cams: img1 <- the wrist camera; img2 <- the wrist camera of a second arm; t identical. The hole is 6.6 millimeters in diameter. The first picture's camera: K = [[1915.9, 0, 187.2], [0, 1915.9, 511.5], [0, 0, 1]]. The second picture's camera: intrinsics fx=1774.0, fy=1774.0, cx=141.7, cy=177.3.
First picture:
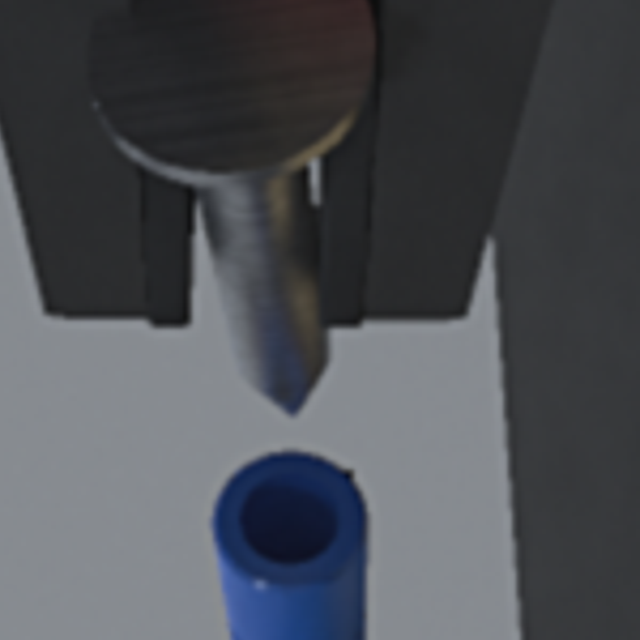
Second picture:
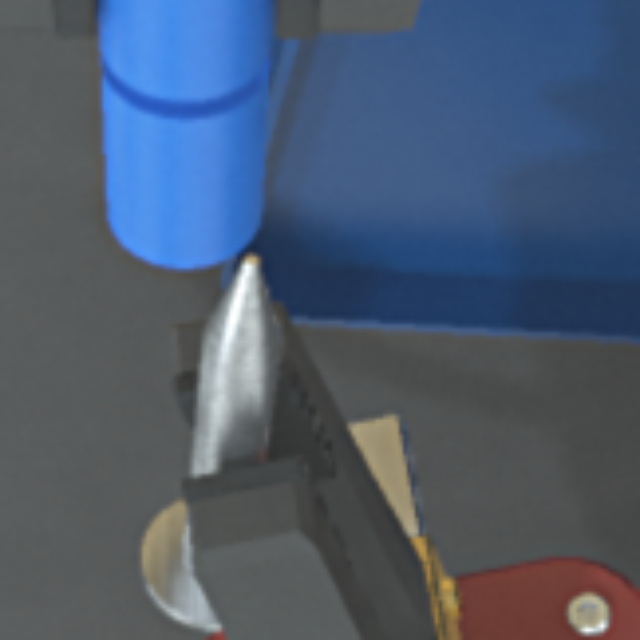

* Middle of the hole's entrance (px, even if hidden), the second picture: [184, 211]

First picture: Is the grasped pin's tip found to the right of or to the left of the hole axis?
Right

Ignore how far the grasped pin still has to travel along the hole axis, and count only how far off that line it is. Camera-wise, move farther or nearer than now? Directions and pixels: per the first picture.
Nearer

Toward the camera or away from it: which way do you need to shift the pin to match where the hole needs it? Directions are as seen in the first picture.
Toward
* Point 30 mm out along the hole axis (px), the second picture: [183, 453]
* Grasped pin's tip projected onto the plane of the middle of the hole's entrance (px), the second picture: [254, 202]
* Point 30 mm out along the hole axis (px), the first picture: [272, 283]

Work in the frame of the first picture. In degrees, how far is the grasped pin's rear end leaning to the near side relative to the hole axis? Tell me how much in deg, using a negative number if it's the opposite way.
3

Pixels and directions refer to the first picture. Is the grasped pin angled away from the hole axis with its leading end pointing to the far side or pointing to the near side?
Far side
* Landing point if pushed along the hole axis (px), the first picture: [295, 453]
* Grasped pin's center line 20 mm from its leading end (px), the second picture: [232, 429]
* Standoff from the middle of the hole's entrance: 6 mm
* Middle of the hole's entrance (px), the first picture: [289, 518]
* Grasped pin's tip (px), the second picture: [251, 260]
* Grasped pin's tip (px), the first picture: [293, 410]

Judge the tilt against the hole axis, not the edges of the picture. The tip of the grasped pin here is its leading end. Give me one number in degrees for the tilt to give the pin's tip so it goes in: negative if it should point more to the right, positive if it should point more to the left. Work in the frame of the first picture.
+3°

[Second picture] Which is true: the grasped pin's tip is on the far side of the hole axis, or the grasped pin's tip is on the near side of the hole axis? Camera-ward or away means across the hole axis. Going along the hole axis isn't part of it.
Far side

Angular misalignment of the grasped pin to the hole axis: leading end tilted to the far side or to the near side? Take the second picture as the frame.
Far side

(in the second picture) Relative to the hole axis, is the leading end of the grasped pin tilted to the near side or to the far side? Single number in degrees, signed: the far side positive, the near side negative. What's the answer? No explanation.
3
